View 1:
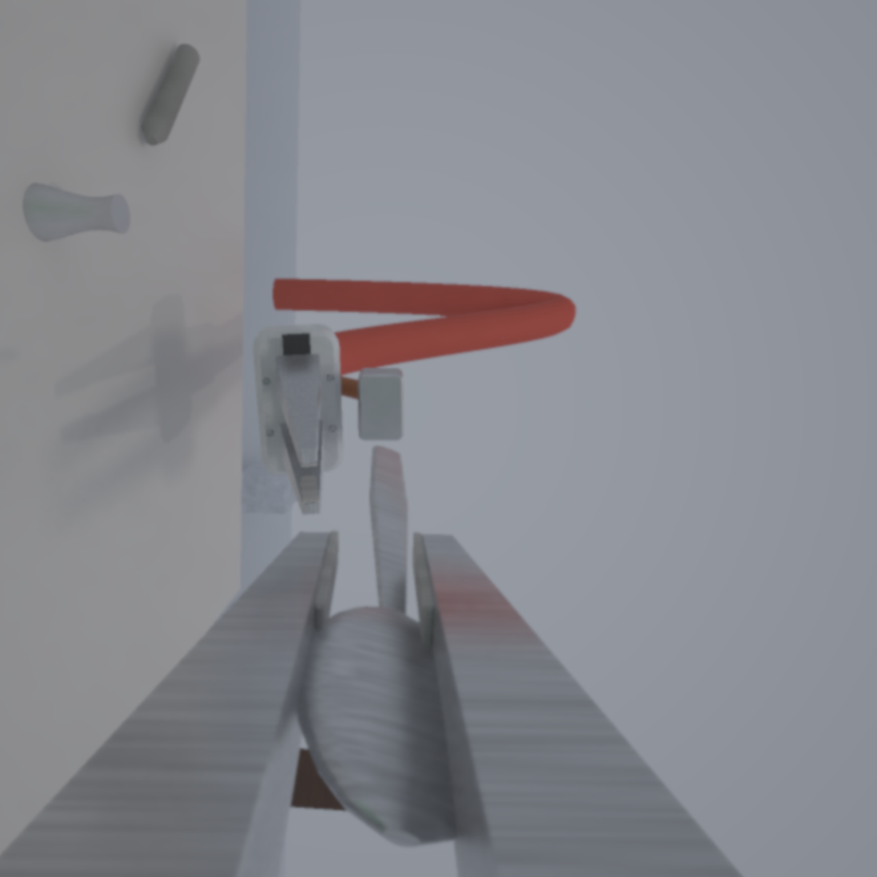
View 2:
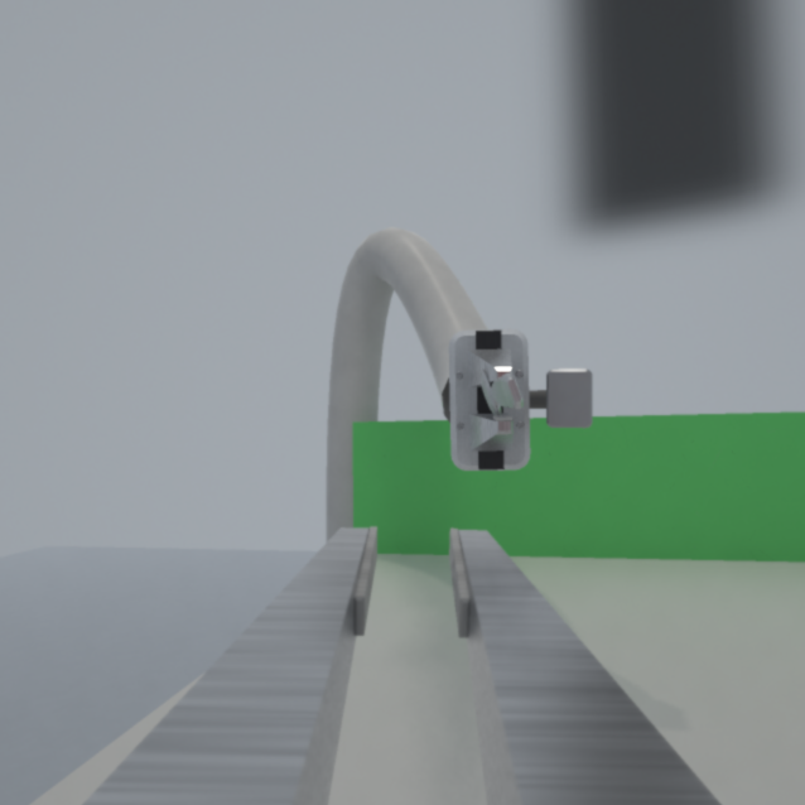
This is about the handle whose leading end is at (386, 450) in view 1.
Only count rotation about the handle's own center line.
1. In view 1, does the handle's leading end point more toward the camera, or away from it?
Away
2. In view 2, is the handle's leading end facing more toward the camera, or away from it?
Toward
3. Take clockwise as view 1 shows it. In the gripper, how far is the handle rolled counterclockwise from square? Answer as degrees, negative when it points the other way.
-18.7
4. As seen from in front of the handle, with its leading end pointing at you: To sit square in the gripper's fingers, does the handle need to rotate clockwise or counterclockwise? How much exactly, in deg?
18.7 degrees clockwise
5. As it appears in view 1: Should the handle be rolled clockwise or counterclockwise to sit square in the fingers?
Counterclockwise
